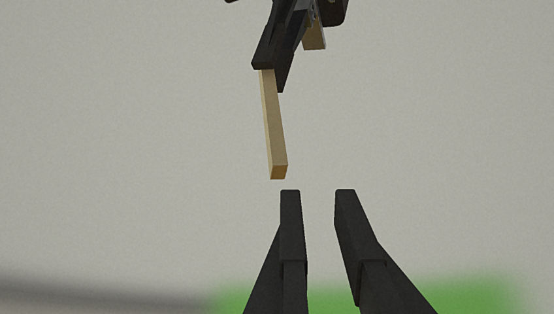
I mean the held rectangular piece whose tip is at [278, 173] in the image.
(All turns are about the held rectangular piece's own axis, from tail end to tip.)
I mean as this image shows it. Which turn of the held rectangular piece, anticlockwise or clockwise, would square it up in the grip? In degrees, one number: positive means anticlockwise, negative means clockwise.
23
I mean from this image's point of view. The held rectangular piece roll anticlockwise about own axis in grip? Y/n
no
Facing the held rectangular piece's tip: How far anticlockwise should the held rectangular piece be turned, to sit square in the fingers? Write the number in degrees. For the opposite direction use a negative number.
23
